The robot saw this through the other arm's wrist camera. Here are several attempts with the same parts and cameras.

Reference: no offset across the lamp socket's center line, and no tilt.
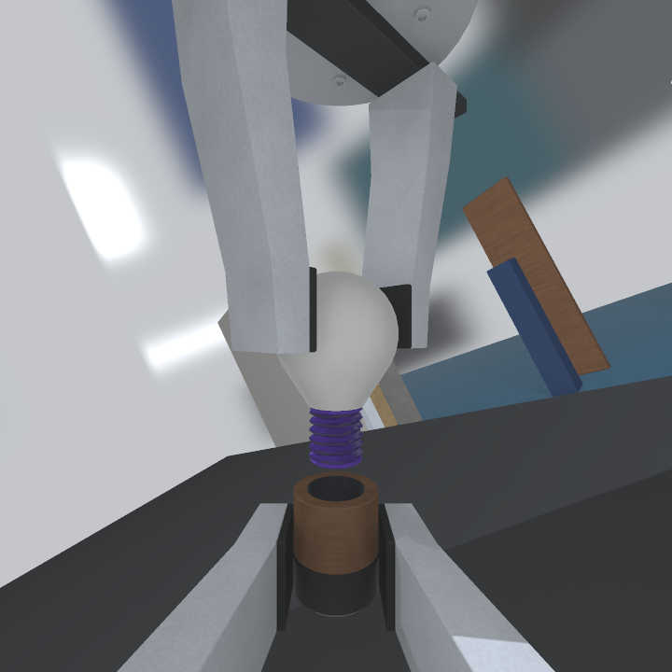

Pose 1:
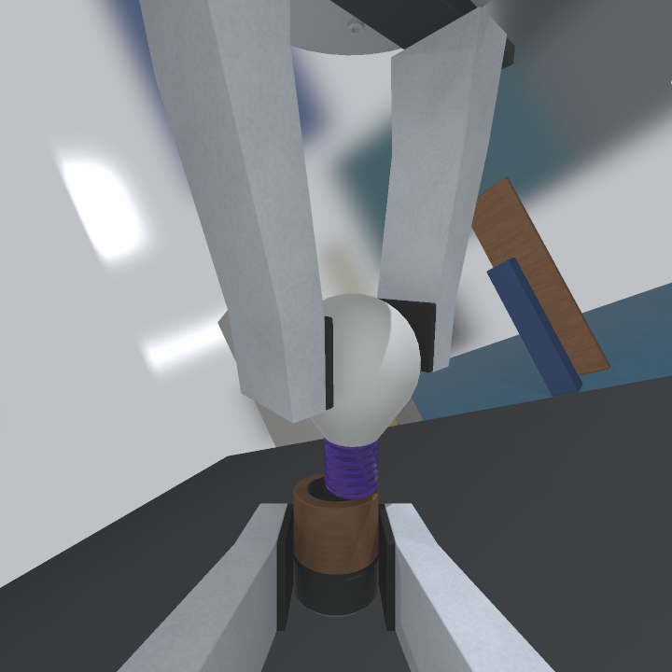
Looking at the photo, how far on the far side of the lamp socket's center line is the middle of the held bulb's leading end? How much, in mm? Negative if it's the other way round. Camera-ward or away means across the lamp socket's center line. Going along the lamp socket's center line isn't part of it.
-0.4
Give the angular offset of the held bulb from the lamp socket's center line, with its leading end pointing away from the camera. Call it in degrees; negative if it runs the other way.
+11.6
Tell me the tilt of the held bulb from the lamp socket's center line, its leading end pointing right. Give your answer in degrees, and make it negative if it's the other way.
+0.1
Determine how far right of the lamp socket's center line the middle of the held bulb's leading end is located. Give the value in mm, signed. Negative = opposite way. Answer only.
+4.8
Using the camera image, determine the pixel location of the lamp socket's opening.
[336, 487]
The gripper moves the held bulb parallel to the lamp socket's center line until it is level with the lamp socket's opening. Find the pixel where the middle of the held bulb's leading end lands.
[351, 488]

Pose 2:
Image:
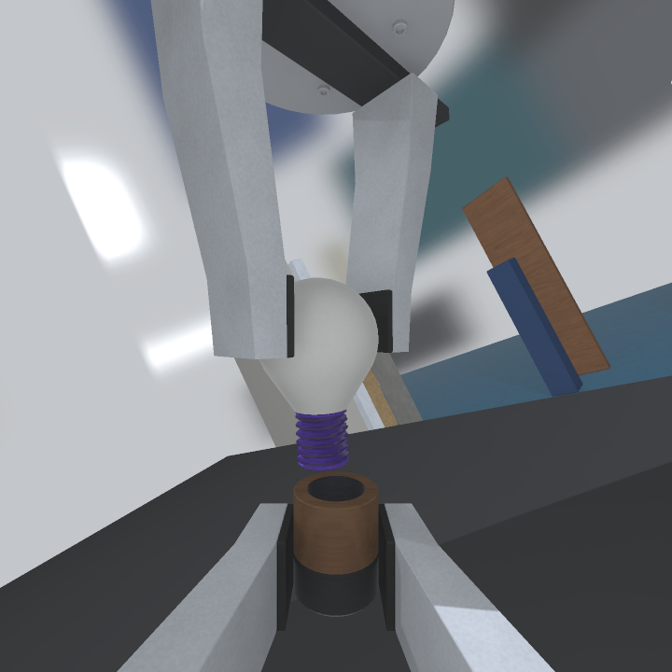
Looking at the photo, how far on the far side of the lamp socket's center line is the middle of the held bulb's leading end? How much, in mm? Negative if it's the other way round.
+2.8
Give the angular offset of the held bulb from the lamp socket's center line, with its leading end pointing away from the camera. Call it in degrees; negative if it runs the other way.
+0.3
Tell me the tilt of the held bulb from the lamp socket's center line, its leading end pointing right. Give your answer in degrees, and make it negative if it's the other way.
+2.7
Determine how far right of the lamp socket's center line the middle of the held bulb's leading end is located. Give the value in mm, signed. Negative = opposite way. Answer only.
-4.0
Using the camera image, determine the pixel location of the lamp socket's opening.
[336, 487]
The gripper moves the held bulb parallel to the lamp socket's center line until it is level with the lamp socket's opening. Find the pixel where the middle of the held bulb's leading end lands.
[323, 483]

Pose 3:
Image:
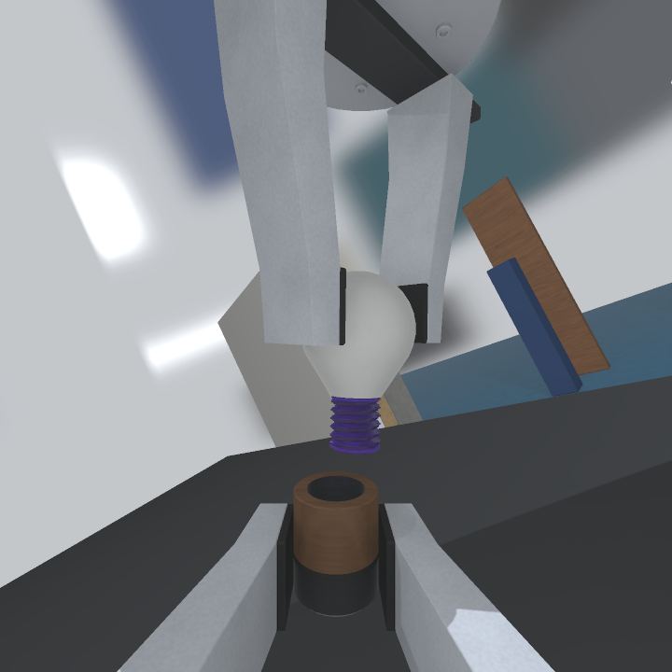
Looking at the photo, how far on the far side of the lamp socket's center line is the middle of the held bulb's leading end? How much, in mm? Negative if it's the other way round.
+5.9
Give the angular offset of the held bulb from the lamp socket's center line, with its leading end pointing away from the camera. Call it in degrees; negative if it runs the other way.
-4.1
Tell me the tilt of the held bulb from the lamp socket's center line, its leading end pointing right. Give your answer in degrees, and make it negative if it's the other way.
-1.3
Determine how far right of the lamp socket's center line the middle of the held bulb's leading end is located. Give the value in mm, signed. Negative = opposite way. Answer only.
+6.0
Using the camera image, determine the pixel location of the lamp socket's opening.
[336, 487]
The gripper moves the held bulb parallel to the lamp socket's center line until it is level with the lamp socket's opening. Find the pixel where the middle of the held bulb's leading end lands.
[354, 479]

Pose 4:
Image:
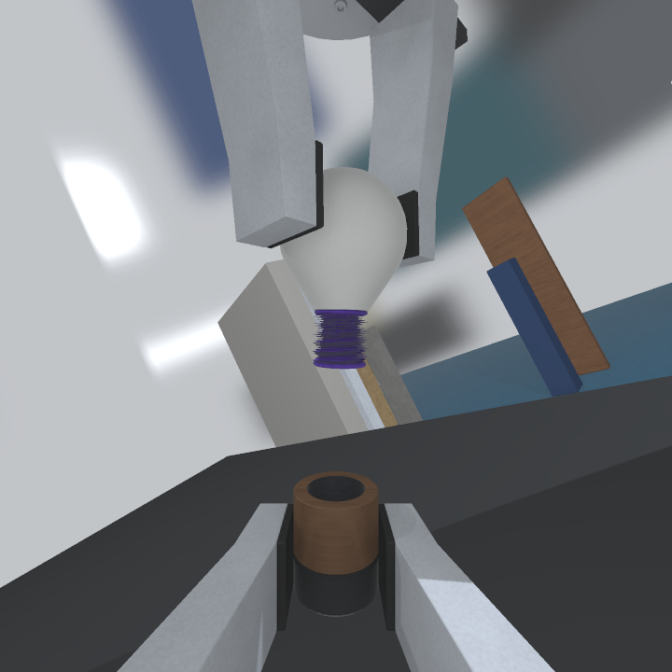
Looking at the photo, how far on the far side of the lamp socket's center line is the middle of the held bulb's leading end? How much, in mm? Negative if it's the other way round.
-1.2
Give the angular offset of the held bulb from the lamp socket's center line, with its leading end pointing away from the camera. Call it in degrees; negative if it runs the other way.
+2.2
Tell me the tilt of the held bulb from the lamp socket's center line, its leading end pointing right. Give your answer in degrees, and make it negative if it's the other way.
-1.3
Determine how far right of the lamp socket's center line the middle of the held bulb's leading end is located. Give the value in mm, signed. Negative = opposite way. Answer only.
+1.1
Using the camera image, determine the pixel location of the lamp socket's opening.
[336, 487]
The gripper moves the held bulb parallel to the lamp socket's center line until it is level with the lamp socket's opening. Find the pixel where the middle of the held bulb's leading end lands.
[339, 489]

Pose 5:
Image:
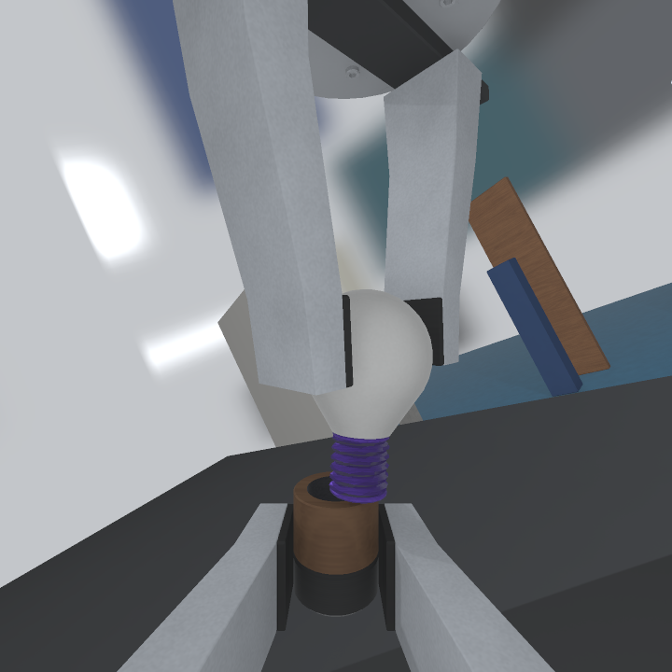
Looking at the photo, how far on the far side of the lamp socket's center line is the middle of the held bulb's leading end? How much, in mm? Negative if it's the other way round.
-8.3
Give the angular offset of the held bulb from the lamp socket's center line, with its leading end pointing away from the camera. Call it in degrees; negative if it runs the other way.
-3.5
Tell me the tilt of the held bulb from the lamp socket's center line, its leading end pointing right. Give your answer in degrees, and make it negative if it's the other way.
-3.0
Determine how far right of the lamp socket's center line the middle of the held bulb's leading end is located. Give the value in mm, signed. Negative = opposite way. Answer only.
+6.6
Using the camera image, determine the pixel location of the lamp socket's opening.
[336, 487]
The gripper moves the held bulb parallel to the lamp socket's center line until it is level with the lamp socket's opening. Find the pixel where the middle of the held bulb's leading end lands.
[358, 500]

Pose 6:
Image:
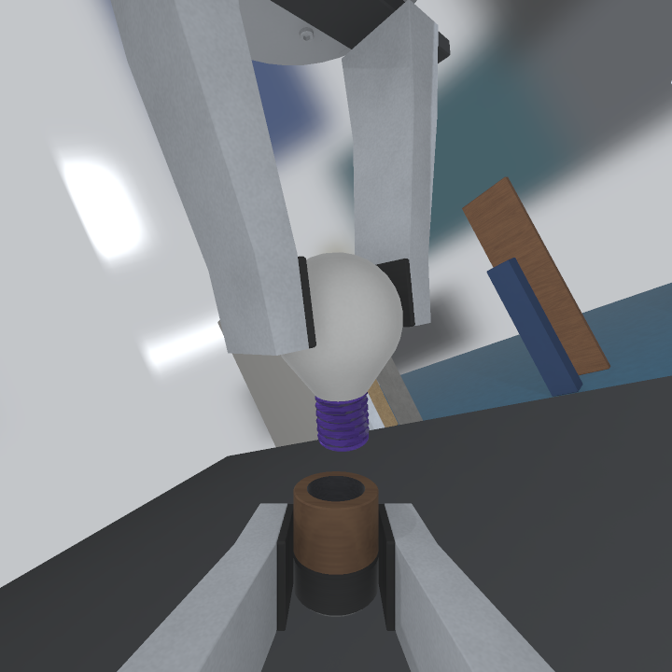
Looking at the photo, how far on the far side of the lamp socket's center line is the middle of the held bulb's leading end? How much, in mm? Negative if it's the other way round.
+4.1
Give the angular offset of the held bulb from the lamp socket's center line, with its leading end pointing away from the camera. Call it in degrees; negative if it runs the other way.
+15.2
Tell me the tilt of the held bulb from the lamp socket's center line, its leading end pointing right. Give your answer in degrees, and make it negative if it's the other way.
+3.3
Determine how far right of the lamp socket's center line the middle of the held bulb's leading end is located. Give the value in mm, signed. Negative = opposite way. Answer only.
+2.4
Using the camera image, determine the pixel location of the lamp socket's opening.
[336, 487]
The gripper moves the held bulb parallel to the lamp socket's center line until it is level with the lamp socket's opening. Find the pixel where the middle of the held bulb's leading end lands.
[343, 482]

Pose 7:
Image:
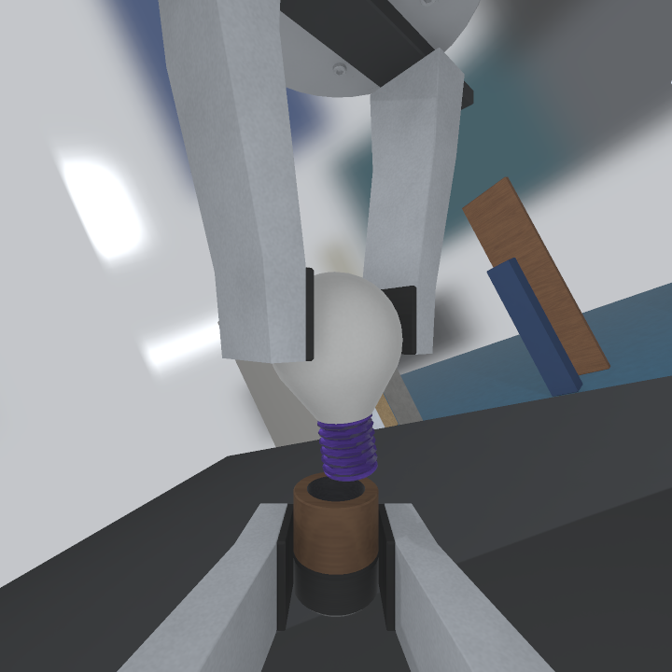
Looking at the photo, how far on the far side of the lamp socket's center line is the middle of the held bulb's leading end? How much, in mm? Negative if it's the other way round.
-3.6
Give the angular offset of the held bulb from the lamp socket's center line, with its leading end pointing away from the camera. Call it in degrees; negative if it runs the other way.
+5.6
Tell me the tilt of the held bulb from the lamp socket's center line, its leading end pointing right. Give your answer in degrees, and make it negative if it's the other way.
+6.7
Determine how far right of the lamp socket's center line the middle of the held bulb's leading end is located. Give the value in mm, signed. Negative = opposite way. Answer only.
+4.5
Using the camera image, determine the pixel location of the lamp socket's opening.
[336, 487]
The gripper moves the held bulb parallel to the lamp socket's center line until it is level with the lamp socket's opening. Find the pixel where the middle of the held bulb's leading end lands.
[350, 493]
